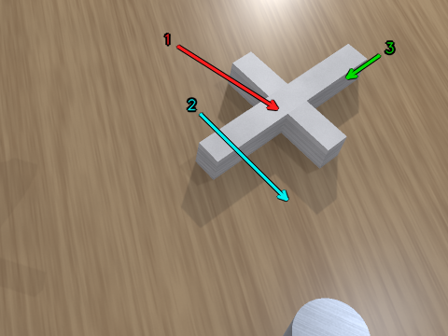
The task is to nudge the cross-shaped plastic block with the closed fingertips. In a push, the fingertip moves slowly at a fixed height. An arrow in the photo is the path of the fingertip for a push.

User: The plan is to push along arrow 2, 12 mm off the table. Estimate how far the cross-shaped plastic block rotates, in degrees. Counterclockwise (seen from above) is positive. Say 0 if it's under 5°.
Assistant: 48
